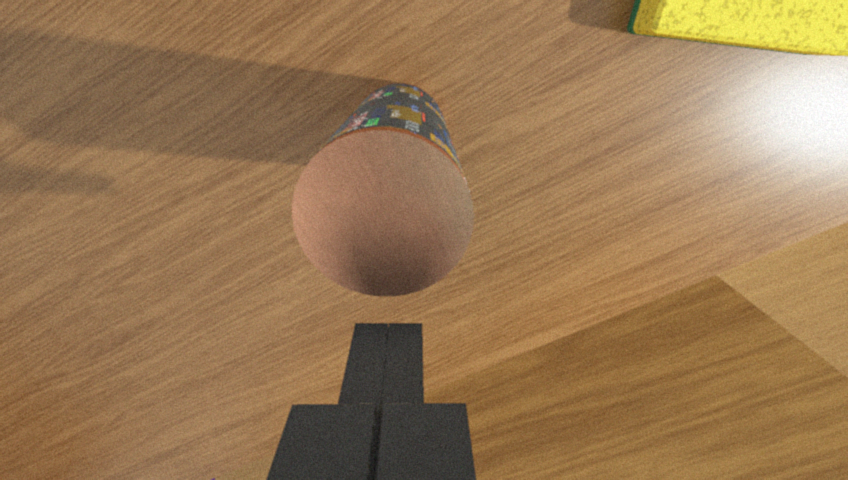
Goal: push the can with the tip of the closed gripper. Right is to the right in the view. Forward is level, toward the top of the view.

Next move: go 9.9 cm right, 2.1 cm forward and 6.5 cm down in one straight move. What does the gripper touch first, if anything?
Nothing
